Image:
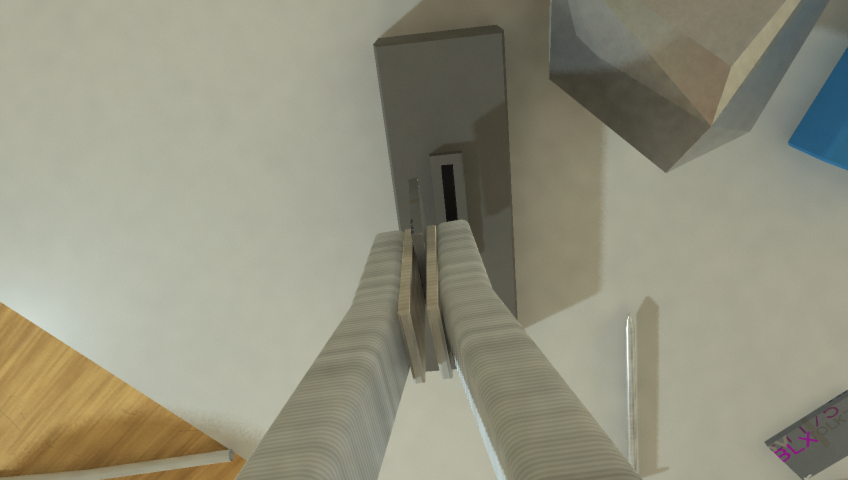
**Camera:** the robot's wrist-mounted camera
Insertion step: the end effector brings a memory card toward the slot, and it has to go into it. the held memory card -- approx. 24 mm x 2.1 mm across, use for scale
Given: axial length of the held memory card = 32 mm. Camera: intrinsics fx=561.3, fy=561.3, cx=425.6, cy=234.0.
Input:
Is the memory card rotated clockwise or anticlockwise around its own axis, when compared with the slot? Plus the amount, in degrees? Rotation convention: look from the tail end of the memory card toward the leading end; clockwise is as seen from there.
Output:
Anticlockwise, 4°

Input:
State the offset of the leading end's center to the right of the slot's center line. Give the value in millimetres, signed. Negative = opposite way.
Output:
-7.3

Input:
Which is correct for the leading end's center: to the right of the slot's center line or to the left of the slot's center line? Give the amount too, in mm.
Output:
Left, 7.3 mm
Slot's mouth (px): x=451, y=211
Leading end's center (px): x=422, y=224
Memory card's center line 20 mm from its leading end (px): x=425, y=262
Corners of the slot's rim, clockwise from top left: x=440, y=165, x=452, y=164, x=461, y=255, x=449, y=256
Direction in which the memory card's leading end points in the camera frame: [-0.04, -0.41, 0.91]
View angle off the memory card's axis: 23°
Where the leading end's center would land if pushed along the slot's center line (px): x=422, y=214
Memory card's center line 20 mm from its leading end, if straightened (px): x=421, y=262
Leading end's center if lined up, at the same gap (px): x=452, y=222
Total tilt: 2°
